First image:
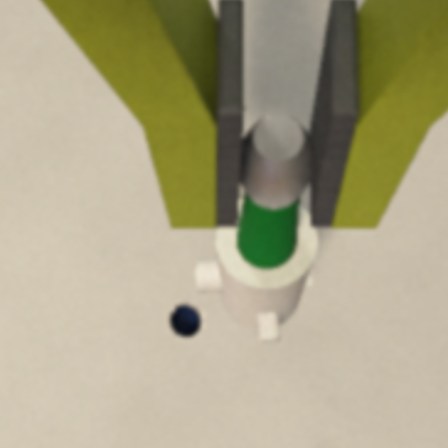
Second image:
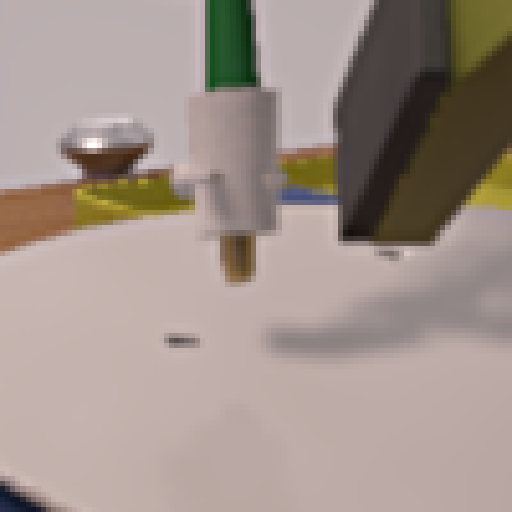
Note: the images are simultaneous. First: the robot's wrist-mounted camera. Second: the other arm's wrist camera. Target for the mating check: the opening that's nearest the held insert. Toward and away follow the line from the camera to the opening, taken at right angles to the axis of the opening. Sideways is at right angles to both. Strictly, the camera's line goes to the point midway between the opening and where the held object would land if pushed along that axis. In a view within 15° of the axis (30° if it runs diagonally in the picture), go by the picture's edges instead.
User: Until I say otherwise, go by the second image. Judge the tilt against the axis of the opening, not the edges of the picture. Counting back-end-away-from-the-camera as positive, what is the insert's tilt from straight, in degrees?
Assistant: 18 degrees

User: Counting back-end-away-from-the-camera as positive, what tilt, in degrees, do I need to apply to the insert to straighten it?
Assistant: -18 degrees

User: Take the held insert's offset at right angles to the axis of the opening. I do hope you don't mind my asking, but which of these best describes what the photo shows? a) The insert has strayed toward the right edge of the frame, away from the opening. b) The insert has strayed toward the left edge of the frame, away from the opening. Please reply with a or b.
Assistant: a

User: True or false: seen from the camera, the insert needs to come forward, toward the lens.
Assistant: False

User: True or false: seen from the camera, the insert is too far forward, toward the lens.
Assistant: True

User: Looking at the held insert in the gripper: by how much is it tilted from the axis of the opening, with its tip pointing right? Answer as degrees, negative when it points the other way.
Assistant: 7

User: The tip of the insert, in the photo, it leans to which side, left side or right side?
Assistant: right
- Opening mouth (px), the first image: [187, 320]
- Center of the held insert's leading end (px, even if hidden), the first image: [258, 308]
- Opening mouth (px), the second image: [182, 340]
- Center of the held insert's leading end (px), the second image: [239, 282]
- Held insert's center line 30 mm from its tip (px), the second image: [231, 64]
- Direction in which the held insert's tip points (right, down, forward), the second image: [0.05, 0.99, 0.12]
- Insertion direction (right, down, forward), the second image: [-0.03, 0.90, 0.44]
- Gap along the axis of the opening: 10 mm
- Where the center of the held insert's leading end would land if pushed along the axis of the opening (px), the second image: [233, 351]
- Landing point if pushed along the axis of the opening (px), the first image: [237, 317]

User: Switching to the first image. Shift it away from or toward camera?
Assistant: Toward
